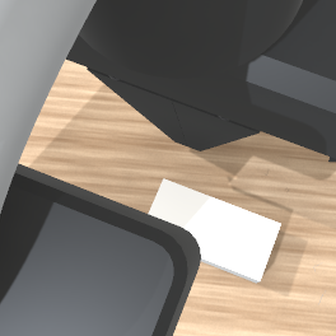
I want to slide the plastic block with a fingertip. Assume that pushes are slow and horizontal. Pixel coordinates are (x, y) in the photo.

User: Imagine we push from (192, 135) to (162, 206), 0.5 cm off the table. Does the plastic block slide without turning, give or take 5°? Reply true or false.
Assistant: false
